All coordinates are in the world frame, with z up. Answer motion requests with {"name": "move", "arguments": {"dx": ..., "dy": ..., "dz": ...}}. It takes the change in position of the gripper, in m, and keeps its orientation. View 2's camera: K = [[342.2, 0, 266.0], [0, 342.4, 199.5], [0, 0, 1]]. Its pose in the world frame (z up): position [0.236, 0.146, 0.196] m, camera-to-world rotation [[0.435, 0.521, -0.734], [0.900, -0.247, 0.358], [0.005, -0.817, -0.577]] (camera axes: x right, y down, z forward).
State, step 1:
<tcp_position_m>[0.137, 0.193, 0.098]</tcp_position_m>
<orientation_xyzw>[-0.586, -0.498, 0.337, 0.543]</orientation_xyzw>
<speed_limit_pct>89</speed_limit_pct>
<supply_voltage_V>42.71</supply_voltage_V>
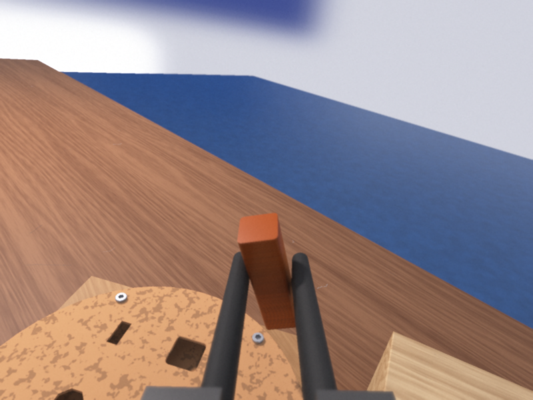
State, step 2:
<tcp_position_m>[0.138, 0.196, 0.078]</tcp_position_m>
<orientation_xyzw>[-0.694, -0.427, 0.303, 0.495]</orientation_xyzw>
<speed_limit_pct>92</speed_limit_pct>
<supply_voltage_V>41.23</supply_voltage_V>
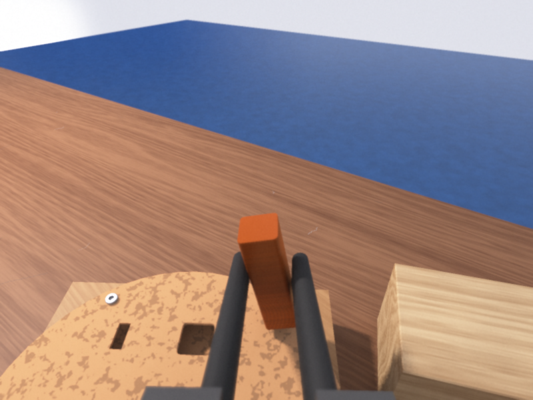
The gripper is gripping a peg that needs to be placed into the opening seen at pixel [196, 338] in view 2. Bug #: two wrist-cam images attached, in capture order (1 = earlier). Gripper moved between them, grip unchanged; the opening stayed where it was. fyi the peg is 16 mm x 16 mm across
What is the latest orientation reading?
[-0.694, -0.427, 0.303, 0.495]

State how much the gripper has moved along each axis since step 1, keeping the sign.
[0.001, 0.003, -0.020]
